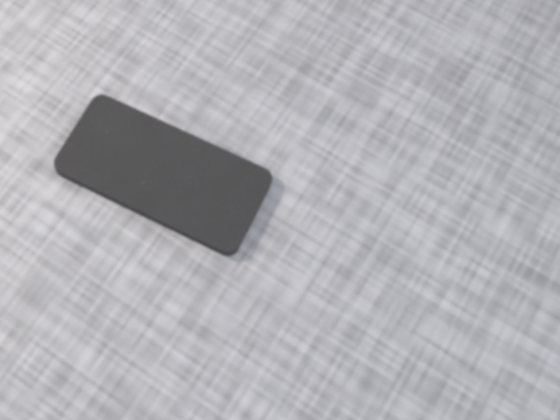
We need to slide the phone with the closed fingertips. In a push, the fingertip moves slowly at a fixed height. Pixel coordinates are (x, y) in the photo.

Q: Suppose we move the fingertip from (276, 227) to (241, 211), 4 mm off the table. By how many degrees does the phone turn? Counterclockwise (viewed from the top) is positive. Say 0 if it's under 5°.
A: 0
